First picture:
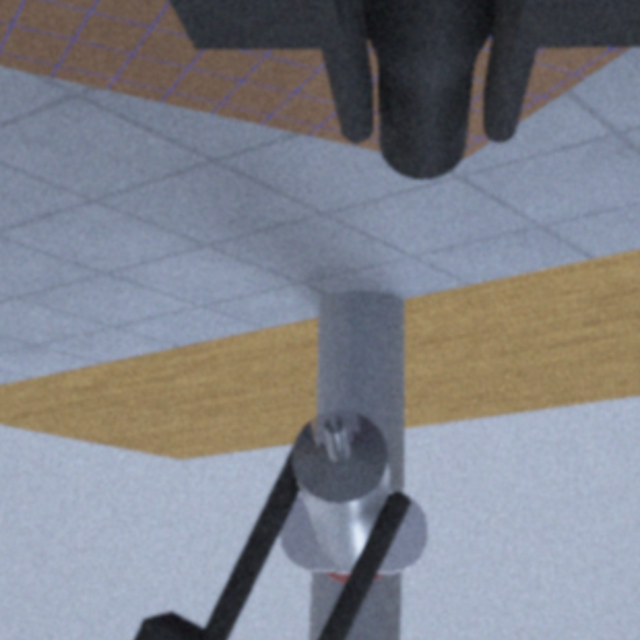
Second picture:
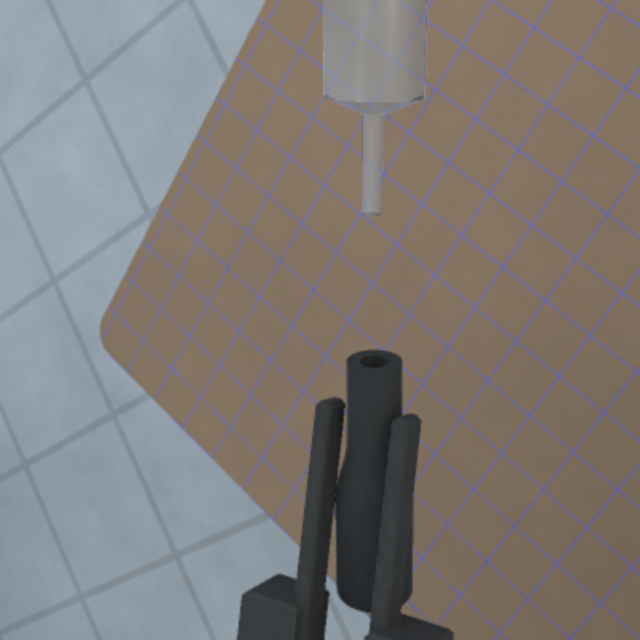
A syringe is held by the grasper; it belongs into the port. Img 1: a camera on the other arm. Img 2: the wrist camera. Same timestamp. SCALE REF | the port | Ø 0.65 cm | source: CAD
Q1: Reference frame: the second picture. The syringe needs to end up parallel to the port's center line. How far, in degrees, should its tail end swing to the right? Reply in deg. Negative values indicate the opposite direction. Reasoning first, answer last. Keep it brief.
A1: Leading end at (371, 214)
30 mm back along its center line: (375, 44)
If it were straight, that would be at (371, 44)
The difference has a component of 3.7 px to the right
At about 5.85 px/mm, that's 3.7 / 5.85 = 0.6 mm
Its tail end leans asin(0.6 / 30) = 1° that way, so its leading end points to the left
=> -1
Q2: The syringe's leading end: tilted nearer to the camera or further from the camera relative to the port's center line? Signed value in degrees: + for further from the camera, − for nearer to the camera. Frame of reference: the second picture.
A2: -3
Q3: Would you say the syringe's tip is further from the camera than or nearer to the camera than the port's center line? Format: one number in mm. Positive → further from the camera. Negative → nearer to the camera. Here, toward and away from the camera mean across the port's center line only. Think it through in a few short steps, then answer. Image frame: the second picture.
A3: The second picture: leading end at (371, 214), port at (374, 361)
The first picture: leading end at (334, 424), port at (422, 141)
Let g be the gap along the axis, d the offset away from the second picture's camera, and s the offset to the right in the second picture
s ≈ -0.5 mm
In the second picture it looks 25.7 mm out along the axis: 0.91 g + 0.42 d = 25.7
In the first picture it looks 46.8 mm out along the axis: 0.53 g - 0.77 d - 0.36 s = 46.8
Solving: g = 42.6 mm, d = -31.2 mm
=> -31.2
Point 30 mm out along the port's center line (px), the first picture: (418, 240)
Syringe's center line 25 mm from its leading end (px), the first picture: (341, 461)
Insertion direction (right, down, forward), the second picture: [0.01, 0.97, 0.24]
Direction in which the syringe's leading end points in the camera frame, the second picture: [-0.02, 0.98, 0.19]
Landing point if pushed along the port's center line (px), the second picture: (372, 432)
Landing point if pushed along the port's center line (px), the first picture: (319, 321)
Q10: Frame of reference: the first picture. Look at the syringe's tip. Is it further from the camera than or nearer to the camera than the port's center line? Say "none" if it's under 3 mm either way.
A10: Nearer
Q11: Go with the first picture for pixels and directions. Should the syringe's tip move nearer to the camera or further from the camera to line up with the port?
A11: Further
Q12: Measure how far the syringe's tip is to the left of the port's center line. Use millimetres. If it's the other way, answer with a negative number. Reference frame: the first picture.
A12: 15.1
